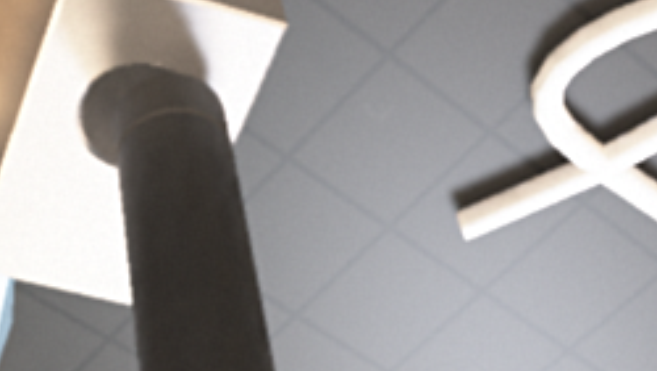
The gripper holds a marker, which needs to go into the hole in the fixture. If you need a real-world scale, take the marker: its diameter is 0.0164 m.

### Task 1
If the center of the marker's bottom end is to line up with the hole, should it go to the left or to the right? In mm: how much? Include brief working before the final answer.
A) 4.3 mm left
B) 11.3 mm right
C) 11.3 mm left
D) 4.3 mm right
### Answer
Leading end at [168, 120], hole at [138, 117]
Gap along the axis ≈ 3.2 mm
Pushed straight in, it lands at [167, 107]
Its miss has a component of 30.1 px to the right
Scale that way ≈ 6.96 px/mm
Offset = 30.1 / 6.96 = 4.3 mm
Answer: A
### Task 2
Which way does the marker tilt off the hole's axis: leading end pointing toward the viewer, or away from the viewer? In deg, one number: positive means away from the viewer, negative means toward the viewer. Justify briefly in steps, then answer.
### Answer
Leading end at [168, 120]
50 mm back along its center line: [203, 349]
If it were straight, that would be at [203, 349]
The difference has a component of 0.0 px toward the viewer
At about 6.21 px/mm, that's 0.0 / 6.21 = 0.0 mm
Its tail end leans asin(0.0 / 50) = 0° that way
Answer: 0
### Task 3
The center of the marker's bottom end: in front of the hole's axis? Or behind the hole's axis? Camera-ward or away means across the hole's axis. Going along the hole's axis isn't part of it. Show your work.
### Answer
Leading end at [168, 120], hole at [138, 117]
Gap along the axis ≈ 3.2 mm
Pushed straight in, it lands at [167, 107]
Its miss has a component of 5.8 px toward the viewer
Scale that way ≈ 6.01 px/mm
Offset = 5.8 / 6.01 = 1.0 mm
Answer: in front
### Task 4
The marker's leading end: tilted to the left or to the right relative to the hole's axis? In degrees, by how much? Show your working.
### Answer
Leading end at [168, 120]
50 mm back along its center line: [203, 349]
If it were straight, that would be at [203, 349]
The difference has a component of 0.0 px to the left
At about 8.18 px/mm, that's 0.0 / 8.18 = 0.0 mm
Its tail end leans asin(0.0 / 50) = 0° that way
Answer: 0 degrees
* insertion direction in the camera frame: [-0.09, -0.73, 0.68]
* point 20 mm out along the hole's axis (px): [148, 200]
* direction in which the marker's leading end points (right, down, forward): [-0.09, -0.73, 0.68]
